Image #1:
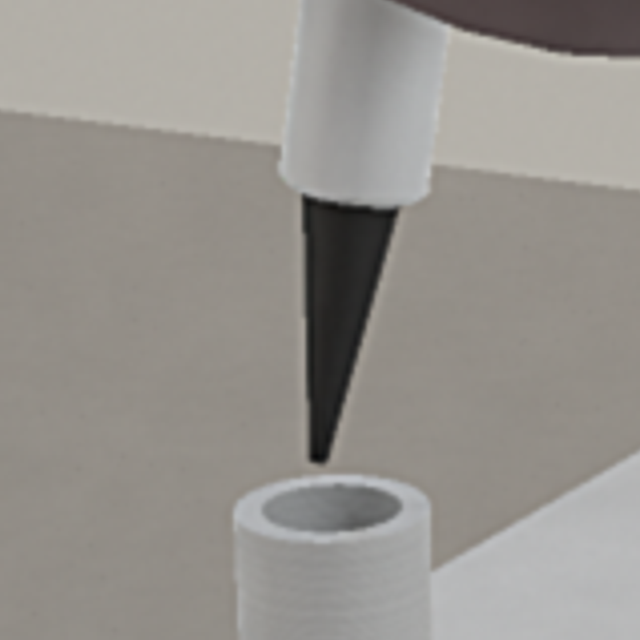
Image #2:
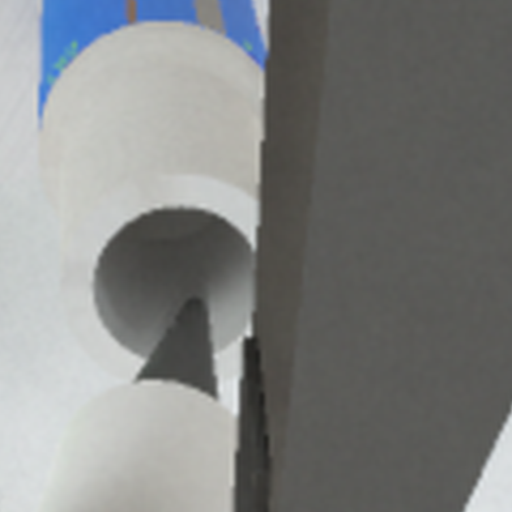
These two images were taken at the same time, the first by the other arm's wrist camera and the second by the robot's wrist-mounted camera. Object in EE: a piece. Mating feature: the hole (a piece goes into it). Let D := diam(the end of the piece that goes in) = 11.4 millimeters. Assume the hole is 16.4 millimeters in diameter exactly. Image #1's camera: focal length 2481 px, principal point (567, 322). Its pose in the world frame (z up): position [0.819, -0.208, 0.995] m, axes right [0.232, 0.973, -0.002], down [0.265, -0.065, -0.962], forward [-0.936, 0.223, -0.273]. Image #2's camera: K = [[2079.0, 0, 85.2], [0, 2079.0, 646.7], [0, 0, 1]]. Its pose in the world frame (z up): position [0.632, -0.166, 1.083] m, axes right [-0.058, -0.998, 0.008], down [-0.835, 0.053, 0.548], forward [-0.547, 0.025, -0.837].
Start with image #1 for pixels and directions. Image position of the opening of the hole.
(332, 507)

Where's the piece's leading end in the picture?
(318, 460)

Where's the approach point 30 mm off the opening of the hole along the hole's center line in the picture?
(324, 255)

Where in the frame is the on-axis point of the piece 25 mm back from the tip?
(345, 250)

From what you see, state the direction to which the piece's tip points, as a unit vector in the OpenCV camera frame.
[-0.14, 0.96, 0.25]

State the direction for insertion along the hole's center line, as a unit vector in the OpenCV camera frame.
[0.00, 0.96, 0.27]

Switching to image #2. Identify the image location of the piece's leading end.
(195, 308)

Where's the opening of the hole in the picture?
(177, 286)

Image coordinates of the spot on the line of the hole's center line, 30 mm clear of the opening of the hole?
(193, 430)

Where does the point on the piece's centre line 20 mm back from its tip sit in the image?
(173, 402)

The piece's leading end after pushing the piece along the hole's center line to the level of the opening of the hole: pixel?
(192, 283)

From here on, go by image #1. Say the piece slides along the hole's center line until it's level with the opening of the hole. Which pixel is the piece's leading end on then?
(319, 509)

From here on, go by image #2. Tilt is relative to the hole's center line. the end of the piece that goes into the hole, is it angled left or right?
right

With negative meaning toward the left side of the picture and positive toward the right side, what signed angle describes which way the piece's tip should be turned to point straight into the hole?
-8.4°

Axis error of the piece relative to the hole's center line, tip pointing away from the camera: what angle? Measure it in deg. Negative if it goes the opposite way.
1.3

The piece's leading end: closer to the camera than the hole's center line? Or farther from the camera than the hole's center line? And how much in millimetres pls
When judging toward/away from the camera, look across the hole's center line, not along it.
0.1 mm closer

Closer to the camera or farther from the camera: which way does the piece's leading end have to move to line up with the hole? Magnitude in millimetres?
0.1 mm farther

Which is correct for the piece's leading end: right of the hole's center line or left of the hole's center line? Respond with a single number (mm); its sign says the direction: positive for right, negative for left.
1.5

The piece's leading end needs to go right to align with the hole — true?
No

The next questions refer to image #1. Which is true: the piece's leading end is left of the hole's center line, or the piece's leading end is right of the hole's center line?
Left

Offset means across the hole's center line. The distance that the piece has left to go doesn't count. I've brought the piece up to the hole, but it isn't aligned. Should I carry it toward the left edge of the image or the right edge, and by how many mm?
The right edge, 1.4 mm
